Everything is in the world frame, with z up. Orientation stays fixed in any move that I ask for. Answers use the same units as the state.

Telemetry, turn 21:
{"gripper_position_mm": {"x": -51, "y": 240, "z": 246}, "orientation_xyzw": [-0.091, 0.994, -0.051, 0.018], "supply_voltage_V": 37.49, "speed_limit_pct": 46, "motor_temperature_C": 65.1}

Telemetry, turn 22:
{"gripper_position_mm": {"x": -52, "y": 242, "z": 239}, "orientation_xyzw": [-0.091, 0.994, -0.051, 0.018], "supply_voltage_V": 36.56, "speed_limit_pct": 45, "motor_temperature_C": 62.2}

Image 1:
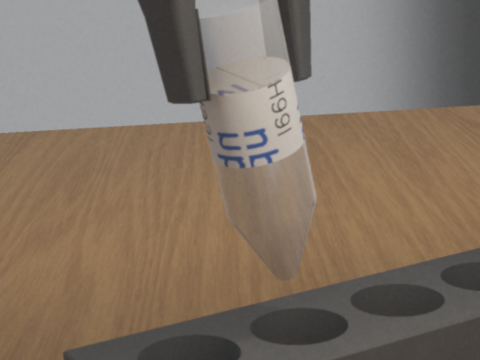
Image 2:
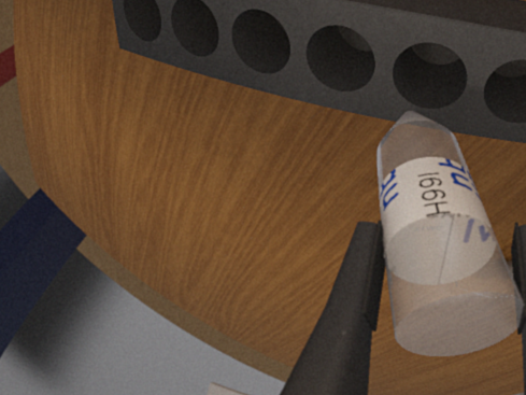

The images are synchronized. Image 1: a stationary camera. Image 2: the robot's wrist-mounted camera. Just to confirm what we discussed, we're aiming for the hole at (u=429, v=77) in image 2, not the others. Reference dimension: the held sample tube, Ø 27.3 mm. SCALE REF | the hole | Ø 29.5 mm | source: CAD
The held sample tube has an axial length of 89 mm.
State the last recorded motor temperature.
62.2 C
